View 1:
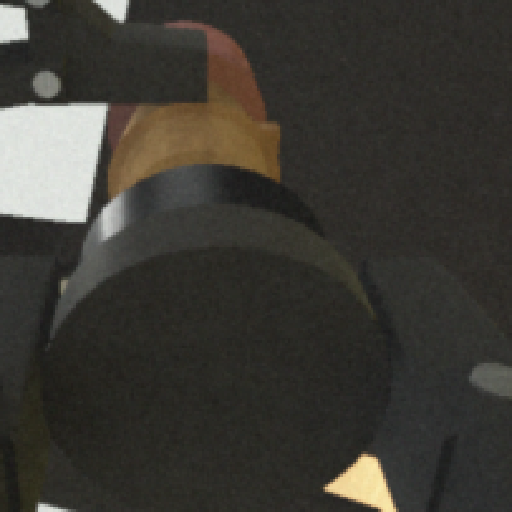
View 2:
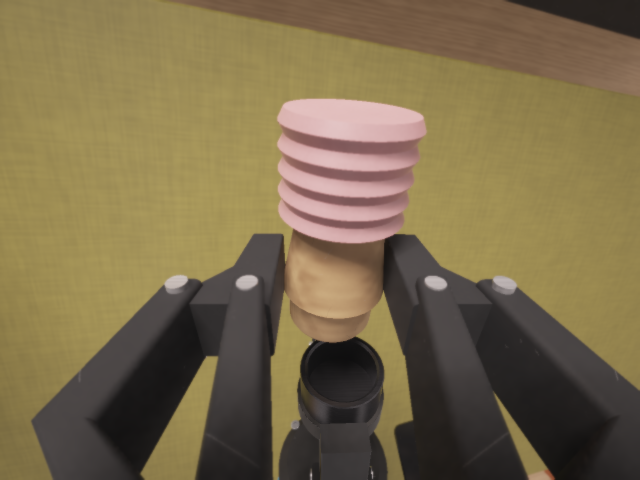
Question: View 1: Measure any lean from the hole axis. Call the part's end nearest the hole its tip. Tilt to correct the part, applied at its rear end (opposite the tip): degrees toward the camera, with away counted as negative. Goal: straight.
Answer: -3°
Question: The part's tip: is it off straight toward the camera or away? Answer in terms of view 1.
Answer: Away, by 3°.
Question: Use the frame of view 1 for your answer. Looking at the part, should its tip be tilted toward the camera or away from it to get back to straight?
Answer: toward
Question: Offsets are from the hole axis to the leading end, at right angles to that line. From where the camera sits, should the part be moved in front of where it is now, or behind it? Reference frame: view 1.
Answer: in front
